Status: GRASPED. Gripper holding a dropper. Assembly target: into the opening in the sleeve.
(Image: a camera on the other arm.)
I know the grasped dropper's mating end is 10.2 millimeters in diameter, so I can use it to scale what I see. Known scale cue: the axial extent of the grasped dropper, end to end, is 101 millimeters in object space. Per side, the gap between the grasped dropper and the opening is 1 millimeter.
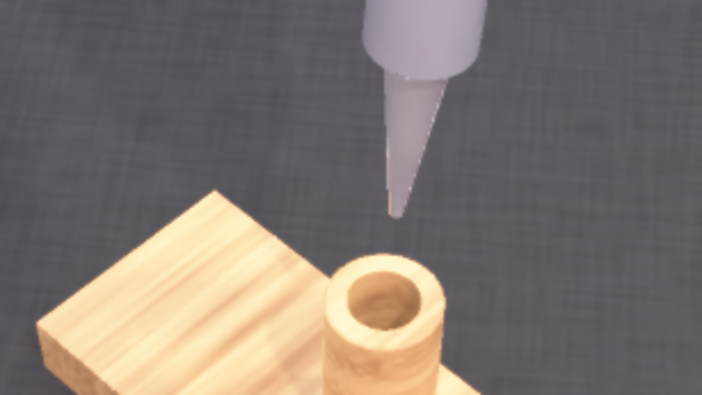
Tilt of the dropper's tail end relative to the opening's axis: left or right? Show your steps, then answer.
Tip at (395, 213)
30 mm back along its center line: (418, 56)
If it were straight, that would be at (403, 68)
The difference has a component of 14.5 px right
At about 7.29 px/mm, that's 14.5 / 7.29 = 2.0 mm
Its tail end leans asin(2.0 / 30) = 4° that way, so its tip points left
Answer: right
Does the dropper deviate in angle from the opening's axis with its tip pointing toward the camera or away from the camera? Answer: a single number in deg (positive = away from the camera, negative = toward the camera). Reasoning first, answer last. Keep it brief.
If it were straight, the dropper would be seen about 41° from end-on
It's seen about 46° from end-on
Its tail end leans 46 - 41 = 5° away from the camera, so its tip points toward the camera
Answer: -5
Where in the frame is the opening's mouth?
(383, 300)
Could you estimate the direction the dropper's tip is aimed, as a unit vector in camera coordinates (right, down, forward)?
[-0.08, 0.60, 0.79]
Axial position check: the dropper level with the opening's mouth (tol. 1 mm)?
no
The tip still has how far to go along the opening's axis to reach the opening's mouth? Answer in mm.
20.7 mm
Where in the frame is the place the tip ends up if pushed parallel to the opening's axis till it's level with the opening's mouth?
(391, 299)
